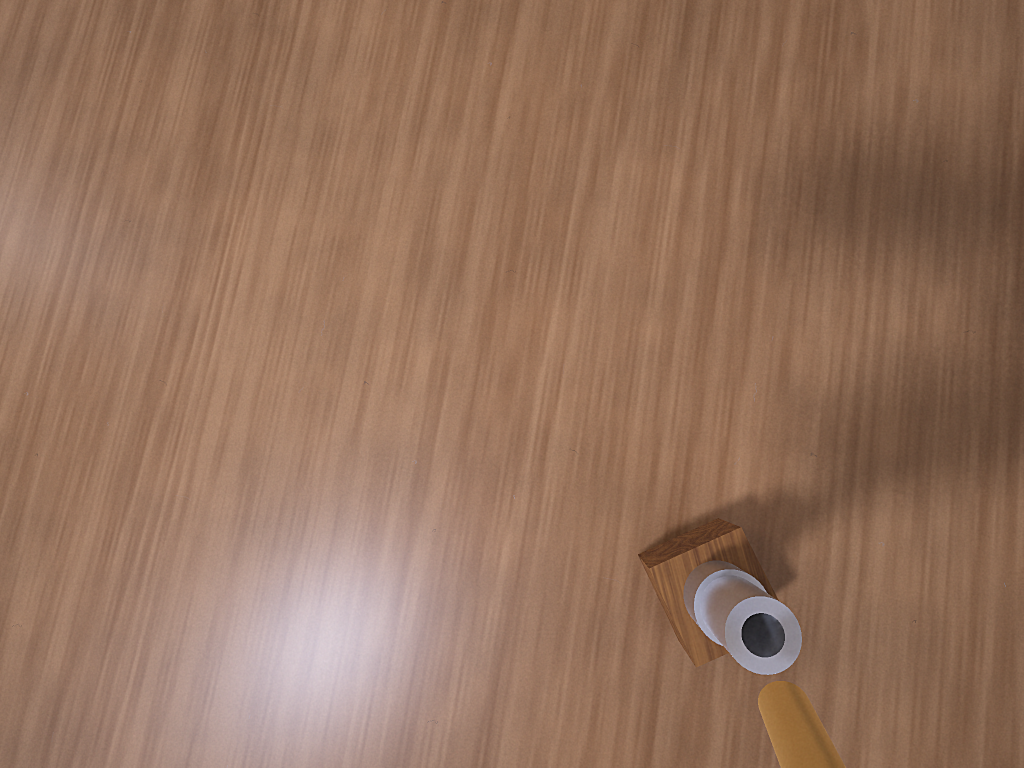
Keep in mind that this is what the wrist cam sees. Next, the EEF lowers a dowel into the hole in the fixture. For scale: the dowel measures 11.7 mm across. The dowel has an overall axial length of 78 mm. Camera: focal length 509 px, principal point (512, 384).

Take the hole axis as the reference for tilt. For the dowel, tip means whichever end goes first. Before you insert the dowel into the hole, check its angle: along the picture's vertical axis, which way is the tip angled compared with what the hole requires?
Up
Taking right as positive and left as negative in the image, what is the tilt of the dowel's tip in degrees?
9°
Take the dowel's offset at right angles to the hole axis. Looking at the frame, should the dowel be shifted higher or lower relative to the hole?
Higher
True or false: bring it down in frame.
False
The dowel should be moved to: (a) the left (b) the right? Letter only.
b
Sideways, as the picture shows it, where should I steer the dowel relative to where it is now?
Further right
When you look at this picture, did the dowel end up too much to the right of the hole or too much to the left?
left
